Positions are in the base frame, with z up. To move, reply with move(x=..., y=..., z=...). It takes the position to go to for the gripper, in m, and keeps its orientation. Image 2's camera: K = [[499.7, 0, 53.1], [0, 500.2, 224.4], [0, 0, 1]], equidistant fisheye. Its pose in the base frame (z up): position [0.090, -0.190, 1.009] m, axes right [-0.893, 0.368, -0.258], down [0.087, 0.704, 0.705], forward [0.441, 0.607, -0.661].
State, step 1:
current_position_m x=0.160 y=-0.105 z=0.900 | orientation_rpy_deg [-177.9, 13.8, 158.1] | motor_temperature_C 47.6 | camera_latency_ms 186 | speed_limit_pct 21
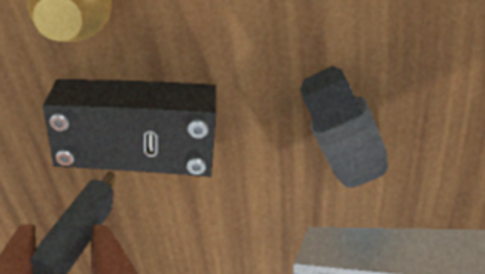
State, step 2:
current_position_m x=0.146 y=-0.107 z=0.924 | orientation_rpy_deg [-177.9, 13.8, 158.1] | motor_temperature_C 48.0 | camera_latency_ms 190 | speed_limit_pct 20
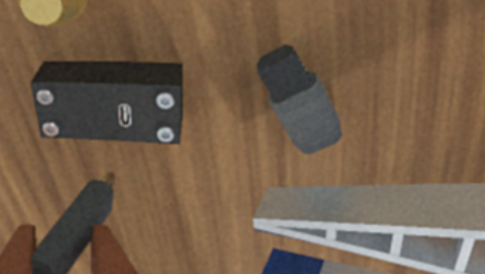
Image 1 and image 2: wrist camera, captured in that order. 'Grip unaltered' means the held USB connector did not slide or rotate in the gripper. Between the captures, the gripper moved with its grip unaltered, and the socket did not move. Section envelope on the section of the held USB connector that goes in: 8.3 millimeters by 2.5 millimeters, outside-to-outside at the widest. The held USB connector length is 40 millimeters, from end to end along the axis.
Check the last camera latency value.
190 ms
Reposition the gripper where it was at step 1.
move(x=0.160, y=-0.105, z=0.900)
